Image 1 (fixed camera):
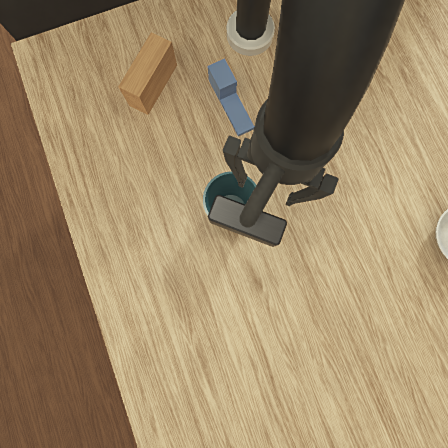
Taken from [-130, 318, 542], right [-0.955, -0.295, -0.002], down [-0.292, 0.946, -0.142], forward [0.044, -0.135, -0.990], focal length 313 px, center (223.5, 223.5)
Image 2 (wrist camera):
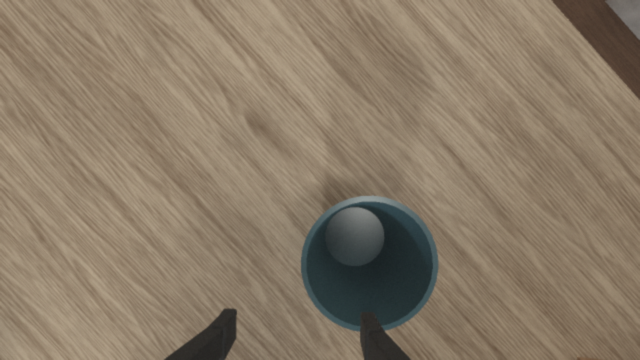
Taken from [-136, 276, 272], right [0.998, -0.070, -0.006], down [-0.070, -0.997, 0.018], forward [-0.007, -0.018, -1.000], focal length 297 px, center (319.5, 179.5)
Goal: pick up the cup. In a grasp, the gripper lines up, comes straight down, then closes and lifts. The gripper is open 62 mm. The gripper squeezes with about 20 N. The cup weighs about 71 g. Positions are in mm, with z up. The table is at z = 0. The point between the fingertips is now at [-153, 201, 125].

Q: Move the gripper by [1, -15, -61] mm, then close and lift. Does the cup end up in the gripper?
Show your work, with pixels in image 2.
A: Open fingertips: [264, 301] and [351, 303]
Their height above the table: 64 mm
Way in: a finger hits the cup at [356, 330].
Answer: No.

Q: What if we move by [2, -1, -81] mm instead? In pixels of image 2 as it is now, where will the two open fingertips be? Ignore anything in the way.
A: [269, 273] and [349, 274]

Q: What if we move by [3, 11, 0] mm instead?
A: [241, 302] and [364, 305]
